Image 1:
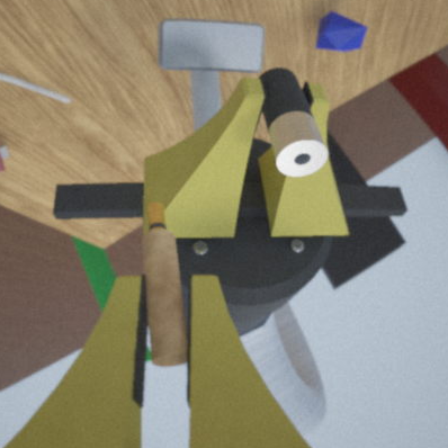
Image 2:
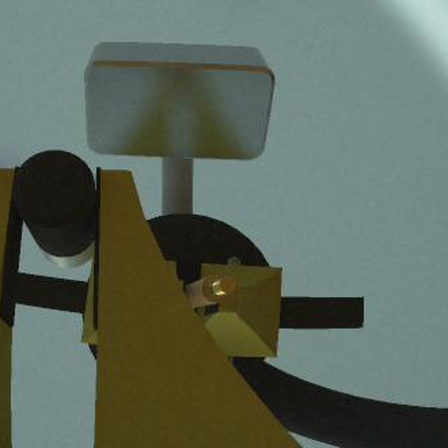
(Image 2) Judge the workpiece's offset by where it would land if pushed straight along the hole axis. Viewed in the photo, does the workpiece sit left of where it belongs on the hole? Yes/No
No
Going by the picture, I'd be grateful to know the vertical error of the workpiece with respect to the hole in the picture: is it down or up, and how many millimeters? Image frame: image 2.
Down, 8.8 mm
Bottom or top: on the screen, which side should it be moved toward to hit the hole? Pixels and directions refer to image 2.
top
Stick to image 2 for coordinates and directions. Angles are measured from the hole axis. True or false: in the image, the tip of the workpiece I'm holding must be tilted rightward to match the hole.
False
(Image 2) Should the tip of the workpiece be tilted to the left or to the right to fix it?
The tip should be tilted to the left.
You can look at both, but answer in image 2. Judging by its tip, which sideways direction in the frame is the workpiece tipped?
Right
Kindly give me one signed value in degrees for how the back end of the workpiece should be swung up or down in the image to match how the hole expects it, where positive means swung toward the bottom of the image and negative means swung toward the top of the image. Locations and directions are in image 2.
+4°
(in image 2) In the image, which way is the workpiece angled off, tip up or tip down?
Tip down
